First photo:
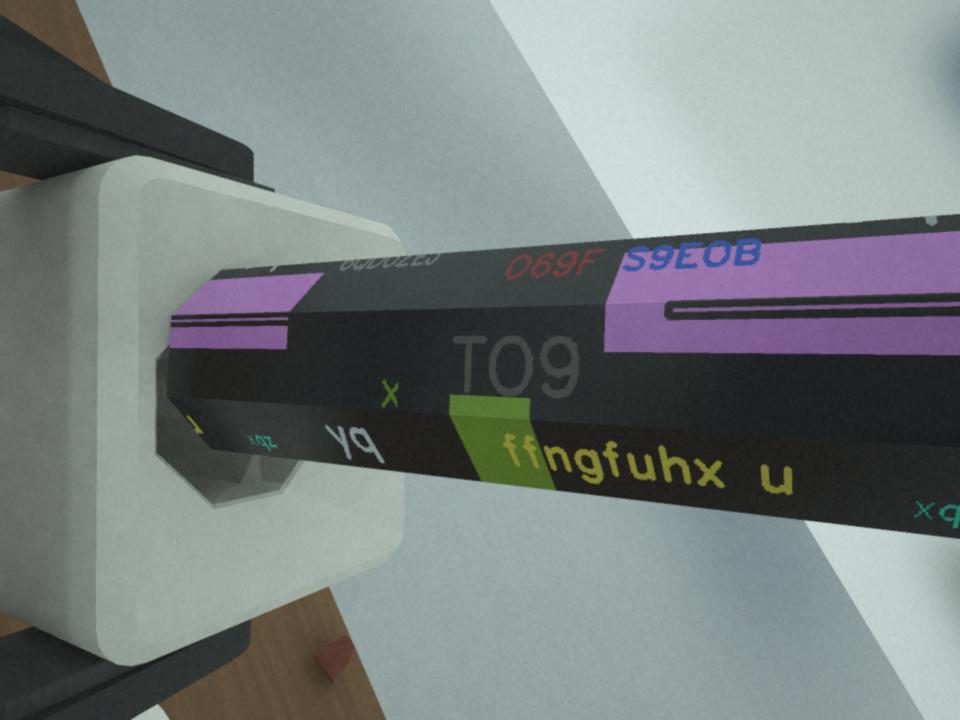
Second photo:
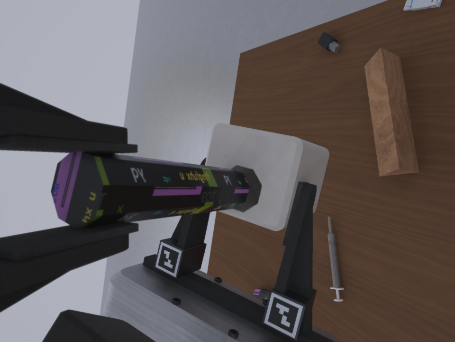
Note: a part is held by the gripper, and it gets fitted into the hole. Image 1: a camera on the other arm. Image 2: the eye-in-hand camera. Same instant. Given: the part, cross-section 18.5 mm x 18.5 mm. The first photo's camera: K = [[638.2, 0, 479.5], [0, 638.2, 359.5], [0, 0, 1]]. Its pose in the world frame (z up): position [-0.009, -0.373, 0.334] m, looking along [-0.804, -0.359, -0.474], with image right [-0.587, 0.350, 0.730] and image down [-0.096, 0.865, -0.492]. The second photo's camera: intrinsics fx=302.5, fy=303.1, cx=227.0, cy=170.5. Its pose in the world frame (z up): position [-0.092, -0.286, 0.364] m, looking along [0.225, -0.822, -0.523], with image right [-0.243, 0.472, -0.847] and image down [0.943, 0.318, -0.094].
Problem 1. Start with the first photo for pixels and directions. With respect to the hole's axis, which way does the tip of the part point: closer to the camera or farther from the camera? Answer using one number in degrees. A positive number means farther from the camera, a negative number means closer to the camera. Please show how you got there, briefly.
Tip at (245,361)
50 mm back along its center line: (742,372)
If it were straight, that would be at (737,367)
The difference has a component of 6.3 px farther from the camera
At about 2.52 px/mm, that's 6.3 / 2.52 = 2.5 mm
Its rear end leans asin(2.5 / 50) = 3° that way, so its tip points closer to the camera
Final answer: -3

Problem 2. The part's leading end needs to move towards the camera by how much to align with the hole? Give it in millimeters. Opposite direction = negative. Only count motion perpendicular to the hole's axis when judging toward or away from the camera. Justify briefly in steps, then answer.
The first photo: tip at (245,361), hole at (250,400)
The second photo: tip at (231,188), hole at (240,188)
Let g be the gap along the axis, d the offset away from the first photo's camera, and s the offset downward in the first photo
s ≈ -4.3 mm
In the first photo it looks -0.9 mm out along the axis: 0.63 g + 0.77 d + 0.04 s = -0.9
In the second photo it looks -0.4 mm across the axis (down is positive): -0.92 d + 0.4 s = -0.4
Solving: g = 0.6 mm, d = -1.4 mm
Final answer: -1.4
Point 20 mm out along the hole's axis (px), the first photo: (393,409)
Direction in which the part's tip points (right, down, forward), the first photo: [-0.88, -0.01, 0.47]
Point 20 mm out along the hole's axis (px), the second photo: (219,190)
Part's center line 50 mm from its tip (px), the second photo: (167,188)
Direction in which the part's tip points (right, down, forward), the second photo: [0.46, 0.05, 0.88]
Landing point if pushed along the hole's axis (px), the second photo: (231,188)
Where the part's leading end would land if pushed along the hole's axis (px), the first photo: (242,361)

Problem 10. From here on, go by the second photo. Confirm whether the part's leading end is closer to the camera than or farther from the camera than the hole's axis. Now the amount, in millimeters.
Farther, 4.5 mm
